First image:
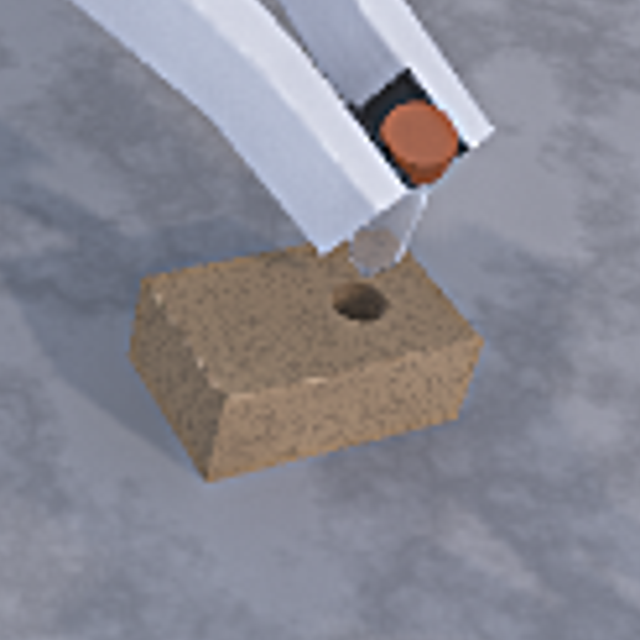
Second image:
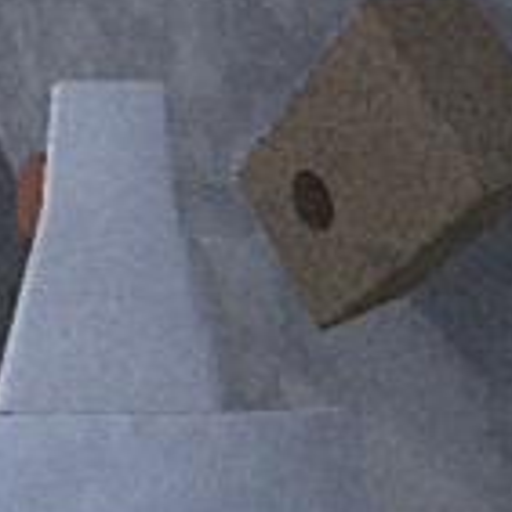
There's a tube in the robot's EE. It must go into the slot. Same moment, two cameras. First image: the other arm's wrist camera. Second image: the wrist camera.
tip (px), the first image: (365, 271)
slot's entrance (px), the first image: (358, 301)
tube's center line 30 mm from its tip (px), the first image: (408, 163)
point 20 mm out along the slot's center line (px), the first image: (386, 202)
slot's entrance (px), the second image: (312, 201)
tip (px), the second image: (278, 213)
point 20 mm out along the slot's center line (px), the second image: (197, 241)
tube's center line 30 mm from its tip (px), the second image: (85, 198)
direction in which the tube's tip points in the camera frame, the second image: [0.89, 0.09, 0.44]
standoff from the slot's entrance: 6.4 mm
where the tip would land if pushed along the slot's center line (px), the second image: (313, 200)
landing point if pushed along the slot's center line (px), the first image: (356, 301)

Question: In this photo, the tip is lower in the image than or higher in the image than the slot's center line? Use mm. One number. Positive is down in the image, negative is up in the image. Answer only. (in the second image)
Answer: -0.1

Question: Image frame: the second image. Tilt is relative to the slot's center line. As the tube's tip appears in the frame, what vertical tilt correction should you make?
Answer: Tip tilted up

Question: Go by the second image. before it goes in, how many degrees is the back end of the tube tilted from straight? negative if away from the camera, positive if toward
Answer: +5°
